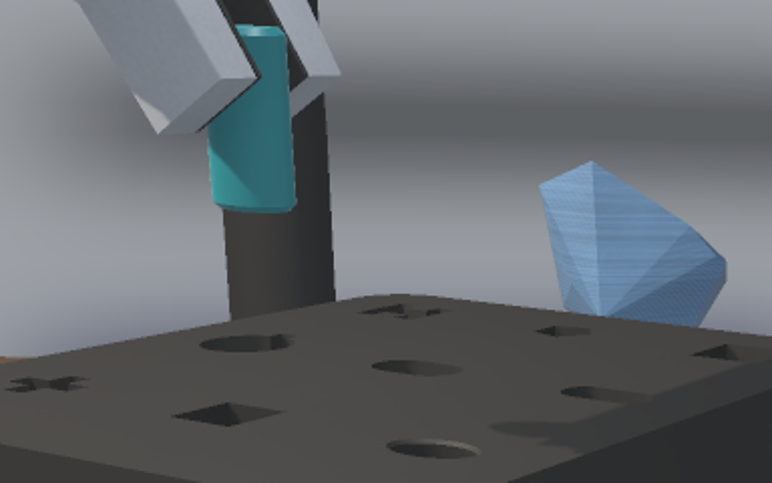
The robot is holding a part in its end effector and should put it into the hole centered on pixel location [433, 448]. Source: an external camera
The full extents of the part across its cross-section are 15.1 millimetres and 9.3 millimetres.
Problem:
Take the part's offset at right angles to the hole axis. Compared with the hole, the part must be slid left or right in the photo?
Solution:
Right

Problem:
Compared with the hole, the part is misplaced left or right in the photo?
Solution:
Left

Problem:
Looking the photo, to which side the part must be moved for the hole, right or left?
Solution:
Right

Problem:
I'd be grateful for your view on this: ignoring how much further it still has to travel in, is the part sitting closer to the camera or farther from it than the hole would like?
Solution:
farther

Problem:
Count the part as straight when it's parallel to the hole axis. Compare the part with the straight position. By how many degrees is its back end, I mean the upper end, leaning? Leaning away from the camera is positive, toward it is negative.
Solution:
-2°

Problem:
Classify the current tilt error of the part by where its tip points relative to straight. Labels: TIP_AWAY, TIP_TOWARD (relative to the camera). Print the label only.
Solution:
TIP_AWAY
